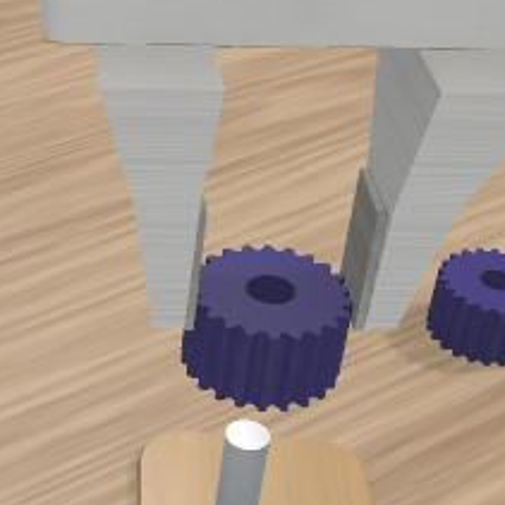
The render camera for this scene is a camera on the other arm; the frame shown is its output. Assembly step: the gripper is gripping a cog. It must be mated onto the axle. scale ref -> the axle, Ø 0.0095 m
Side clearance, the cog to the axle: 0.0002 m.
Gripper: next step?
It's lined up and straight, so push it straight on.
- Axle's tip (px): (247, 434)
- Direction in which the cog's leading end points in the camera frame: [-0.02, 0.79, 0.61]
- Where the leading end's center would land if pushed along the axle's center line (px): (247, 434)
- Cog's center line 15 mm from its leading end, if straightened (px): (269, 301)
